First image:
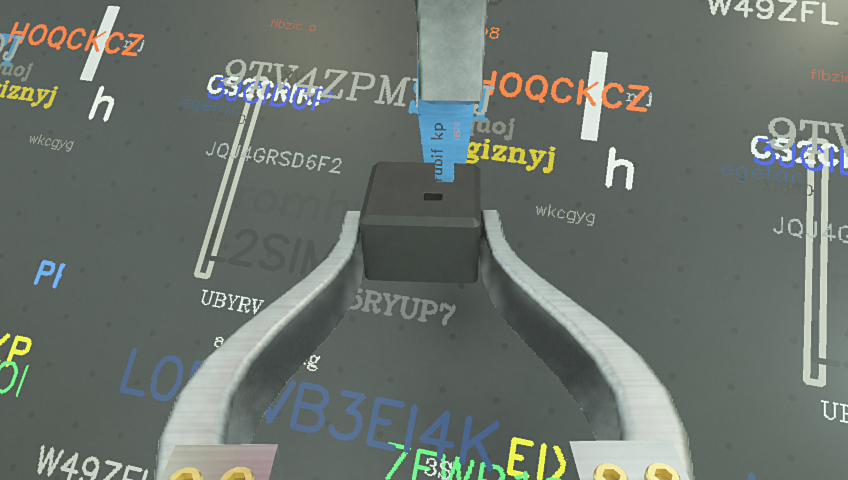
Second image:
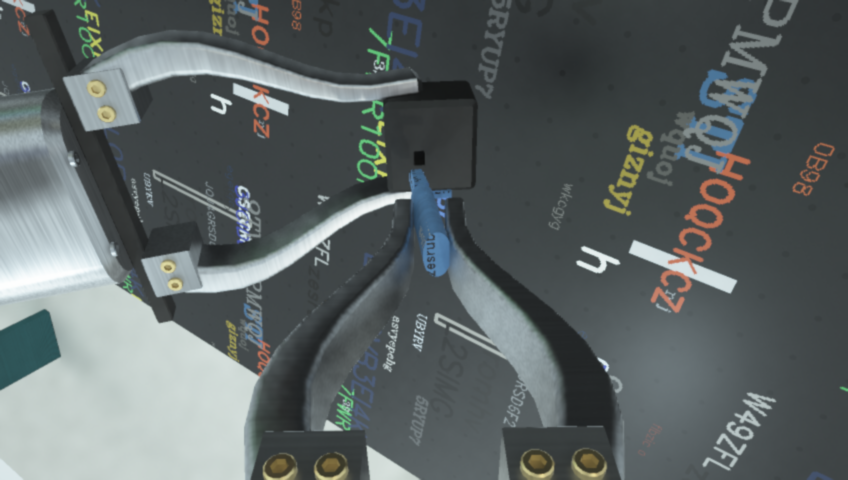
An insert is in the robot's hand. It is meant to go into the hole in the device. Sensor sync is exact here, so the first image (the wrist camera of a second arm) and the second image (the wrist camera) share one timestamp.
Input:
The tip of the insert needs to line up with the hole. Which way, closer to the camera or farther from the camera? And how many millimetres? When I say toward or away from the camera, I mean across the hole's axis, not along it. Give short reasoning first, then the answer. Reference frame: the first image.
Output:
The first image: leading end at [444, 178], hole at [432, 196]
The second image: leading end at [414, 177], hole at [419, 158]
Let g be the gap along the axis, d the offset away from the first image's camera, and s the offset to the right in the first image
s ≈ 3.5 mm
In the first image it looks 4.8 mm out along the axis: 0.82 g + 0.57 d - 0.01 s = 4.8
In the second image it looks -2.5 mm across the axis (right is positive): 1.0 d - 0.04 s = -2.5
Solving: g = 7.5 mm, d = -2.4 mm
Answer: 2.4 mm farther

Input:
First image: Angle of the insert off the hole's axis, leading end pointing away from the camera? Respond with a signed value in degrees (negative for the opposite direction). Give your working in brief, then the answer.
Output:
Leading end at [444, 178]
20 mm back along its center line: [445, 110]
If it were straight, that would be at [445, 113]
The difference has a component of 3.0 px farther from the camera
At about 1.77 px/mm, that's 3.0 / 1.77 = 1.7 mm
Its rear end leans asin(1.7 / 20) = 5° that way, so its leading end points closer to the camera
Answer: -5

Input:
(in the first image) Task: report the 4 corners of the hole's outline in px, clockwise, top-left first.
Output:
[423, 192], [442, 192], [441, 200], [422, 199]

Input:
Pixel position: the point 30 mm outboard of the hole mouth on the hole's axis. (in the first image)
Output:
[431, 100]

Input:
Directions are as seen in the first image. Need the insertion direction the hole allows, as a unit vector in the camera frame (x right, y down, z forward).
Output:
[0.02, 0.78, 0.63]

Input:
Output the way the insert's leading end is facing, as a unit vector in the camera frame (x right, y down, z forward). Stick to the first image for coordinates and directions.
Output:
[0.01, 0.83, 0.56]

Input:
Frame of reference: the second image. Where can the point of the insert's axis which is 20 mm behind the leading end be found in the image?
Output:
[422, 204]

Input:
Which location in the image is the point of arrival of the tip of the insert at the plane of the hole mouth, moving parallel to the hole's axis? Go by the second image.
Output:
[413, 168]

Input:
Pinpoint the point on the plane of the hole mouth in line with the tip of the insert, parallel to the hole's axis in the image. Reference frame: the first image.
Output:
[444, 200]

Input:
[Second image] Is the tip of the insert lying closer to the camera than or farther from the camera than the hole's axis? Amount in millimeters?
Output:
3.4 mm farther

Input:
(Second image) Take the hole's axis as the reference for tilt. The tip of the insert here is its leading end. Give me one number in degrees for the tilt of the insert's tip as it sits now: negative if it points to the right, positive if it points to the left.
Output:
+5°
